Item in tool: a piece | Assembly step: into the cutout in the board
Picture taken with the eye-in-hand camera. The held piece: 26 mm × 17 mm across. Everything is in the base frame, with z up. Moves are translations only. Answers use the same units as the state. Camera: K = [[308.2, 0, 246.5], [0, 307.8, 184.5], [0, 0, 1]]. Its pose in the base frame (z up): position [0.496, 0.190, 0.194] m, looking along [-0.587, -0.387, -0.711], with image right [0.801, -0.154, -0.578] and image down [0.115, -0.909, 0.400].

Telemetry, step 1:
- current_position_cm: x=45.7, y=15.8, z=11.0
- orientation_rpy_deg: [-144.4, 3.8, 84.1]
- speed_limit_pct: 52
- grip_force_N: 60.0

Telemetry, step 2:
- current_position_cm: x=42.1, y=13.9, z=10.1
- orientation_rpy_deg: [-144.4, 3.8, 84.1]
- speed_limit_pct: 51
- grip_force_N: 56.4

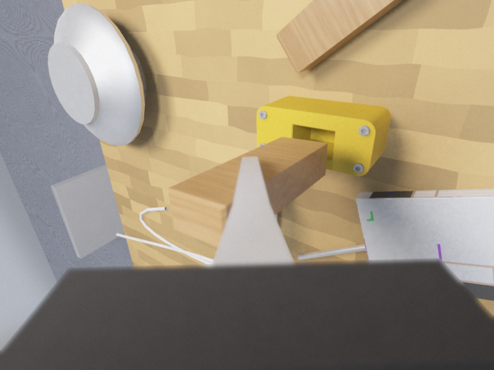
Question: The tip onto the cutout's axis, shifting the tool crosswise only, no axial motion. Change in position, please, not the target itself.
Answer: x=-0.5, y=0.0, z=0.0
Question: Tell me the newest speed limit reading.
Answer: 51%
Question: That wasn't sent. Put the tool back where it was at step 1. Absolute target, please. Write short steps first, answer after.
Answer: Now at x=42.1, y=13.9, z=10.1
Move by x=3.6, y=1.9, z=0.9
x: 42.1 + 3.6 = 45.7
y: 13.9 + 1.9 = 15.8
z: 10.1 + 0.9 = 11.0
So: x=45.7, y=15.8, z=11.0
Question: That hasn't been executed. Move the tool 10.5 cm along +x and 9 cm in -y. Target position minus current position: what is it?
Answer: x=10.5, y=-9.0, z=0.0
